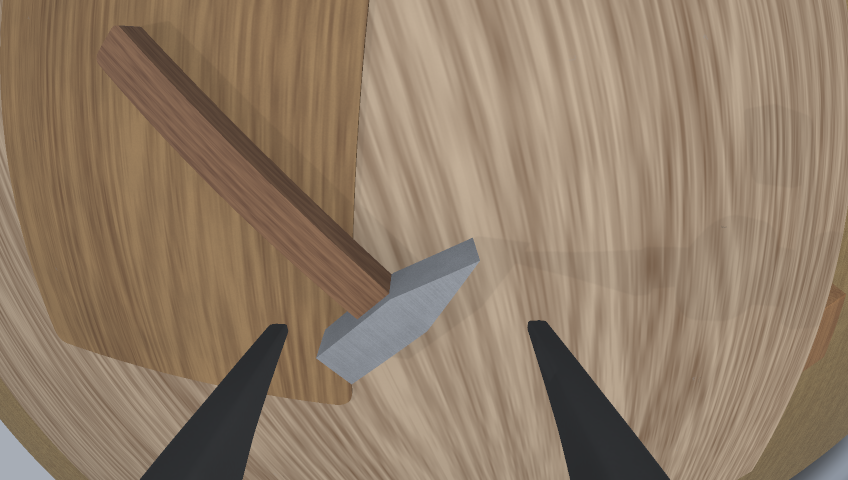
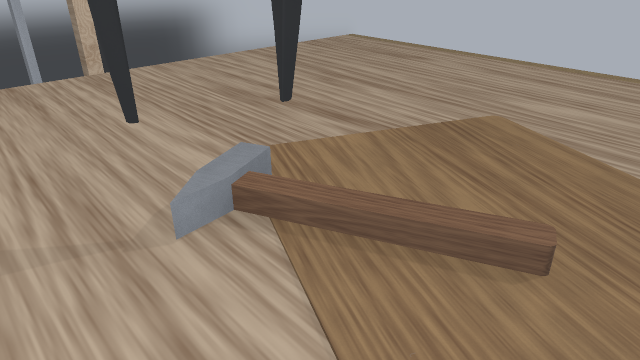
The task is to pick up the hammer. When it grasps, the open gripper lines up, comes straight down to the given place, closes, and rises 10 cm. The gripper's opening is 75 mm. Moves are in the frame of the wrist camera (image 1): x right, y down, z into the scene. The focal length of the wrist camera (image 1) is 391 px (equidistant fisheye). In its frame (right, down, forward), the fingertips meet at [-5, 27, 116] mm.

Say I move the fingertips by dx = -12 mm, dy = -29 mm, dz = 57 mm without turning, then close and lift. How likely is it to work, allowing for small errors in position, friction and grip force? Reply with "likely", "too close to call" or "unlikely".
unlikely

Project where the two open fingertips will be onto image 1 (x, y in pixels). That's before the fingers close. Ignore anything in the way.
[303, 237] and [469, 234]
